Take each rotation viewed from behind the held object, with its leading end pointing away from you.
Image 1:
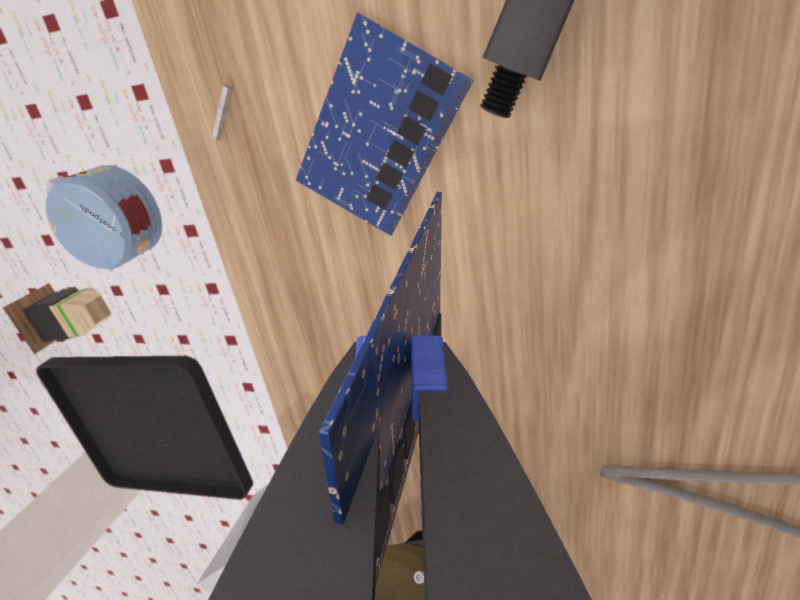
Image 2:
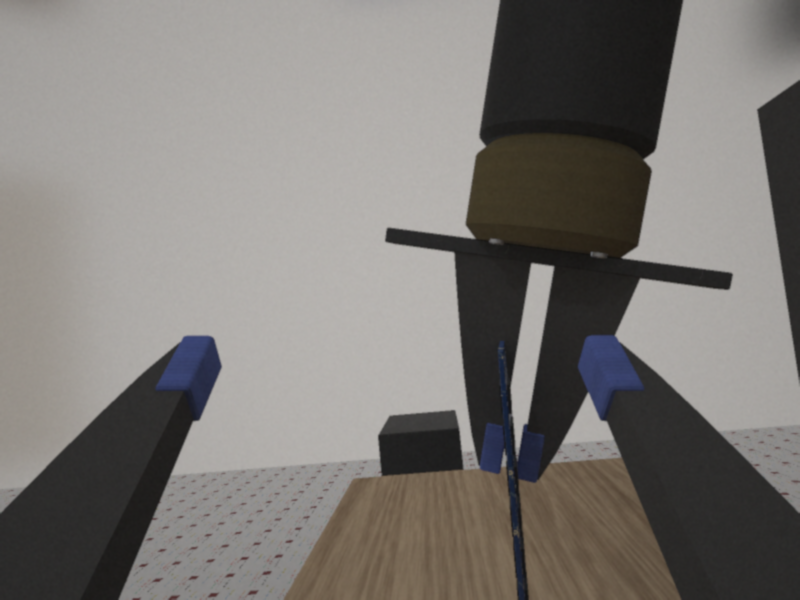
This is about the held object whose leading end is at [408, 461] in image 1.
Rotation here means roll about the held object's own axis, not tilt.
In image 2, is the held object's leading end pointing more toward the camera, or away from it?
Toward

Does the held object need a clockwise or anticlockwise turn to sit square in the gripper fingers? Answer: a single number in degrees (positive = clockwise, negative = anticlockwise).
-14

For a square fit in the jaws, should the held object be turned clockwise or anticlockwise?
Anticlockwise
